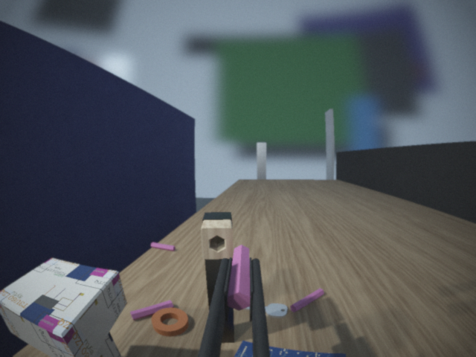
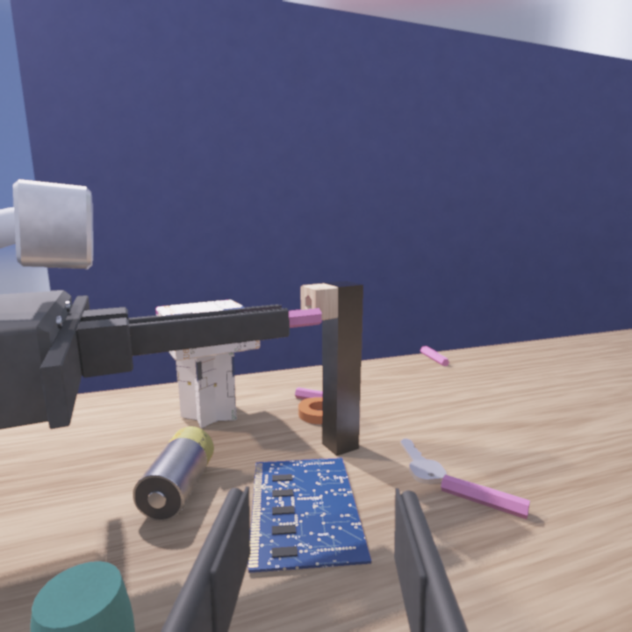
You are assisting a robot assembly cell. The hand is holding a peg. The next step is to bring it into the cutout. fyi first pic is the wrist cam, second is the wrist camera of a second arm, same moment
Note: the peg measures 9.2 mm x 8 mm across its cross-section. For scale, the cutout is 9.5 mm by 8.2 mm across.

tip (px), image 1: (241, 252)
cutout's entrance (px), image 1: (217, 244)
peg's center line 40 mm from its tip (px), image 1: (239, 297)
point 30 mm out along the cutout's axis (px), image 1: (215, 272)
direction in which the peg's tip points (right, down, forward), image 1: [0.04, -0.10, 0.99]
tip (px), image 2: (318, 316)
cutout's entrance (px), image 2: (308, 303)
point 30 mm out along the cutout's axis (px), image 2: (260, 308)
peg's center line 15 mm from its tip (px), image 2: (293, 318)
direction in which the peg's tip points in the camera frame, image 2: [0.91, -0.10, 0.40]
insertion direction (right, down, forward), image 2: [0.86, -0.11, 0.50]
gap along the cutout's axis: 0.6 mm
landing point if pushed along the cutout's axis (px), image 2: (319, 316)
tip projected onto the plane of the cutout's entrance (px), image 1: (241, 251)
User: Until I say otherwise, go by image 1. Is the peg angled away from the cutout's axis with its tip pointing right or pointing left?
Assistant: right
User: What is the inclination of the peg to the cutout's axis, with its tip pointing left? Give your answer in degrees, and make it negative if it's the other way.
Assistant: -6.5
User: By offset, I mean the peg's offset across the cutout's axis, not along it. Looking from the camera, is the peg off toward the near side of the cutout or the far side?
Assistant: Far side
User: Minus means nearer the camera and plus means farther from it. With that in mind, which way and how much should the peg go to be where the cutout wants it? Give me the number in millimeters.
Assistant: -5.9 mm
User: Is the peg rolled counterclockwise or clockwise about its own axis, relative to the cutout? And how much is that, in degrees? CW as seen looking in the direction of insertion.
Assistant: 0.0 degrees
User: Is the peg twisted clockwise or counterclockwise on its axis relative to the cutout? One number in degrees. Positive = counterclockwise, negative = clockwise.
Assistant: 0.0
